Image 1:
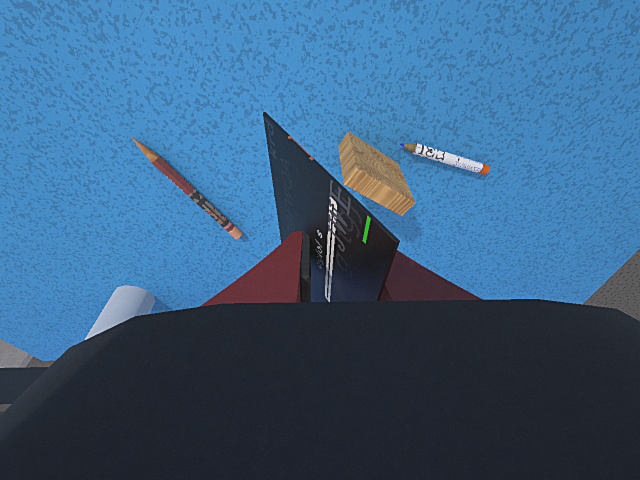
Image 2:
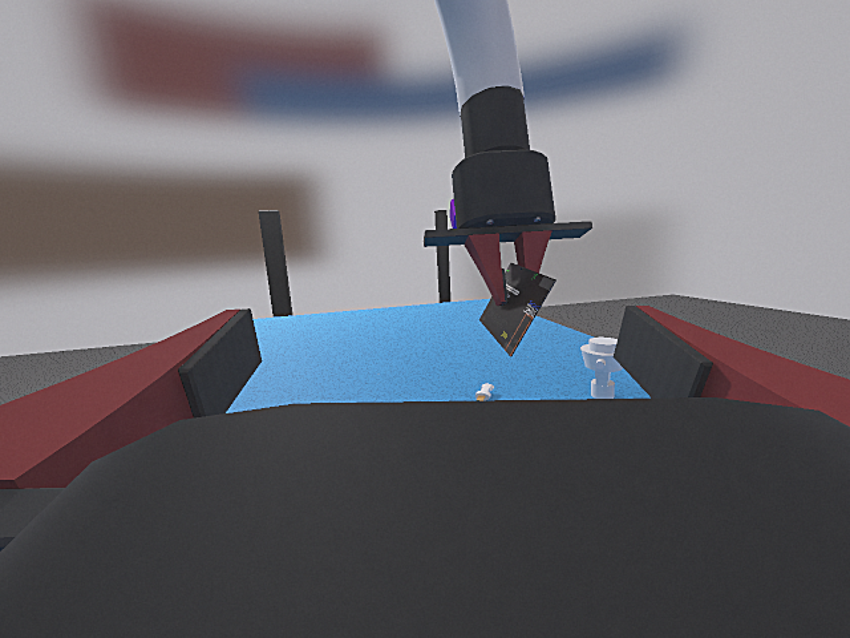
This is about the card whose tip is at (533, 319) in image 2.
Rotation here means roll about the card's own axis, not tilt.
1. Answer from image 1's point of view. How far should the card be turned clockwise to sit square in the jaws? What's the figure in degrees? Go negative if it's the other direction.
+29.8
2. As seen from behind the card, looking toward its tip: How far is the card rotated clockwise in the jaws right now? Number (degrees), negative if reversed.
-29.8
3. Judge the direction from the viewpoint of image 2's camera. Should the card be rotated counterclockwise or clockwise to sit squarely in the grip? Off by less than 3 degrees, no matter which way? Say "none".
counterclockwise
